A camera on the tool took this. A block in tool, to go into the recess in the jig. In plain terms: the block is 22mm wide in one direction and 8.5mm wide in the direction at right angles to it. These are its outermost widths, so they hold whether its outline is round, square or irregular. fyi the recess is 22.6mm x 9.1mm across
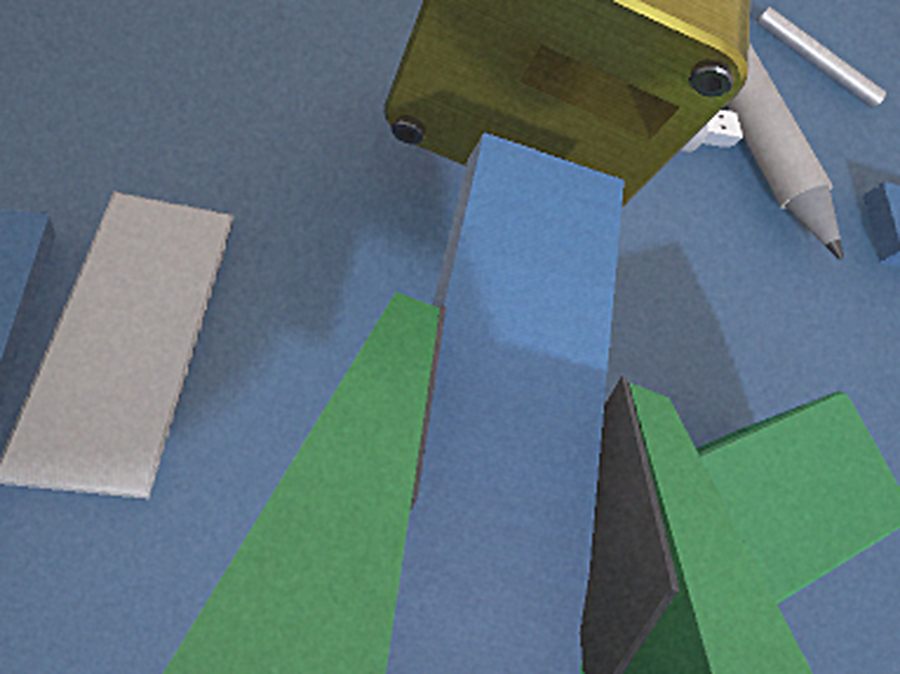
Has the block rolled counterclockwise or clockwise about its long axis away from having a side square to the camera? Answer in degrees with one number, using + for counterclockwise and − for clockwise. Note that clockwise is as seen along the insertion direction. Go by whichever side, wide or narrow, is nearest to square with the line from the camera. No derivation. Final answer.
-17
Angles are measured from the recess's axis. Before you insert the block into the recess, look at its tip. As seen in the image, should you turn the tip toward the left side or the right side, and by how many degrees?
The right side, 4 degrees
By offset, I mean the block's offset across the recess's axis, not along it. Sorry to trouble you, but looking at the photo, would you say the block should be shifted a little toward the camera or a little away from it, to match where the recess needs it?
toward
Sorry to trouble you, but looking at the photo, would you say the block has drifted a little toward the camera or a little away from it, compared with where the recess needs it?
away
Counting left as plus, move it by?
-5.2 mm
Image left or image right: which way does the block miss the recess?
Image left
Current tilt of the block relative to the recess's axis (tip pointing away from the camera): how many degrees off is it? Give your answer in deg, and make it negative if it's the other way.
-4
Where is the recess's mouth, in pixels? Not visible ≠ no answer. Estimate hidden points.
(598, 94)
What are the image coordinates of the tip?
(544, 168)
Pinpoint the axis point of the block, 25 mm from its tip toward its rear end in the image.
(518, 330)
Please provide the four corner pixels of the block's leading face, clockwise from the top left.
(484, 131), (624, 179), (599, 203), (467, 159)
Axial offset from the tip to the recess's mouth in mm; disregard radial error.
10.4 mm
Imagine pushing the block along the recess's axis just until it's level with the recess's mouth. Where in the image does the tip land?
(557, 117)
